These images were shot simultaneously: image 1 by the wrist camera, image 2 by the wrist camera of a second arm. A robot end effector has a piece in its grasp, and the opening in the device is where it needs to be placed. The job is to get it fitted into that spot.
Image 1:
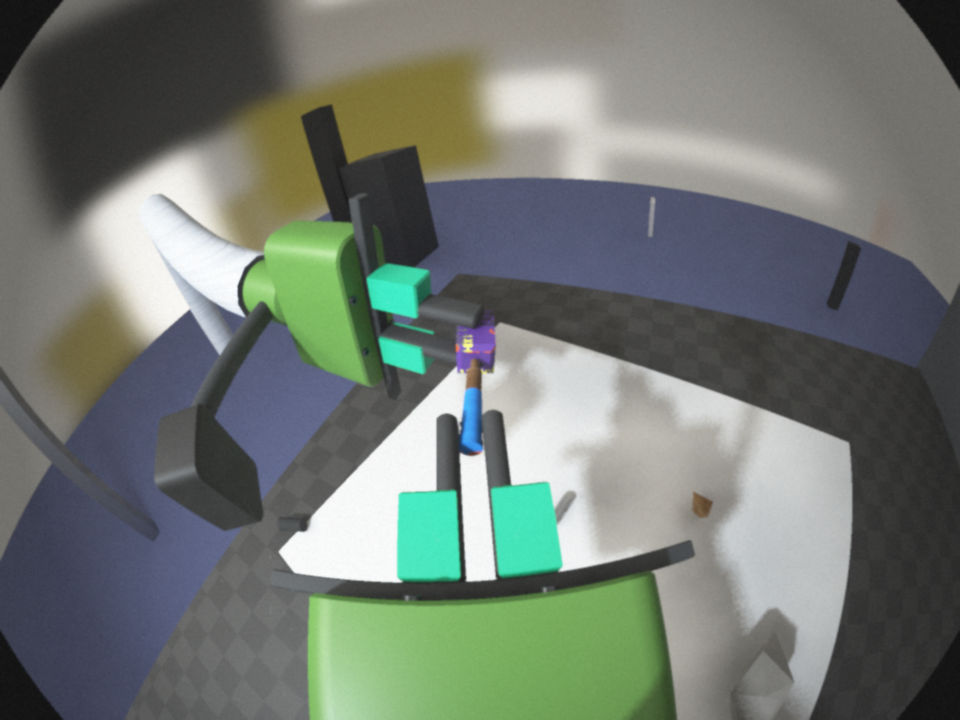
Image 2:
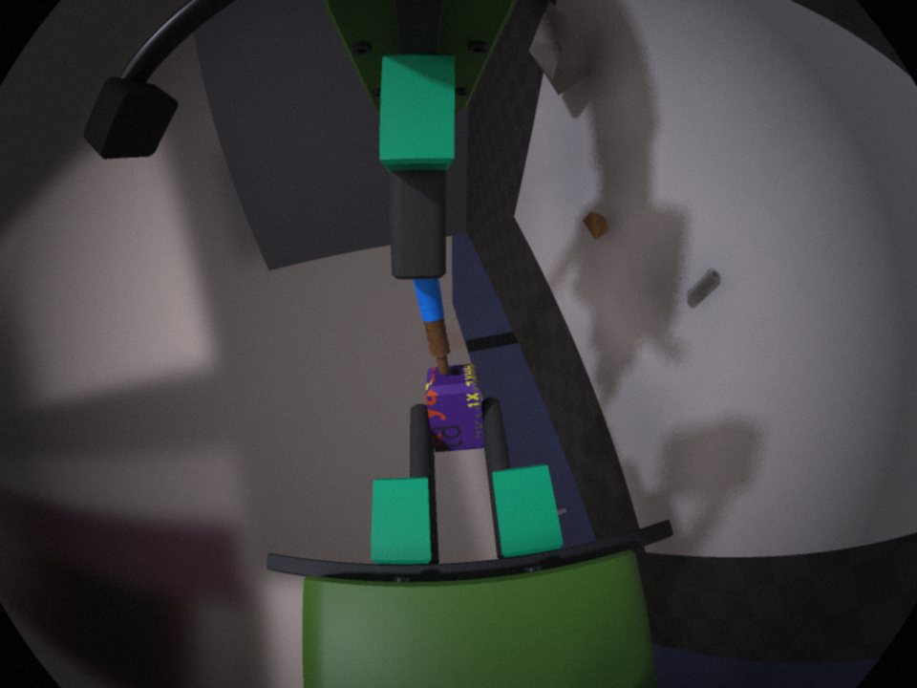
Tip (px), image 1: (475, 361)
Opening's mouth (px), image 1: (478, 365)
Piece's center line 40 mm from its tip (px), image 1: (471, 433)
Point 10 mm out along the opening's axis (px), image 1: (478, 381)
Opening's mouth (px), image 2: (456, 372)
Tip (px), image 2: (444, 371)
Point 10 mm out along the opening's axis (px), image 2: (453, 346)
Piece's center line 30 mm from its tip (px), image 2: (427, 287)
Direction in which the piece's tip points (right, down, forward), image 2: [0.15, 0.87, 0.47]
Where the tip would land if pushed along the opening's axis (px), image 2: (444, 375)
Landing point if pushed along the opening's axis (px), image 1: (475, 358)
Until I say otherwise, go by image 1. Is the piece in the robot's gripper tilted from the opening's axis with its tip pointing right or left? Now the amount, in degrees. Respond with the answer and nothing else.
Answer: Right, 3°
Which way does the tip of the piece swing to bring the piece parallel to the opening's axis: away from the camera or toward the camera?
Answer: Toward
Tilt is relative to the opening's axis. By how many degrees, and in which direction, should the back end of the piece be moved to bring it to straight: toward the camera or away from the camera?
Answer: 4°, away from the camera
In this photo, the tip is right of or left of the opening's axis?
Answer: Left
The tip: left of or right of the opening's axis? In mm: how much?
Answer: Left, 1 mm
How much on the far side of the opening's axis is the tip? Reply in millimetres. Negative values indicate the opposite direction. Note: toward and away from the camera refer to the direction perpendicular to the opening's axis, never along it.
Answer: -4
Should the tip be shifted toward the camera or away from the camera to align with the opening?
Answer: Away
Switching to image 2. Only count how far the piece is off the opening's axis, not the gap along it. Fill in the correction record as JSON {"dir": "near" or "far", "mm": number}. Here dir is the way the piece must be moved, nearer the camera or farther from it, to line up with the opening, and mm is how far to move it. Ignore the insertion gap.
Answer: {"dir": "far", "mm": 1}
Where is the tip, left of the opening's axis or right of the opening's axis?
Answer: Left
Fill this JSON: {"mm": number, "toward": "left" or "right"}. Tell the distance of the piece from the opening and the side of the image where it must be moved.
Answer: {"mm": 4, "toward": "right"}
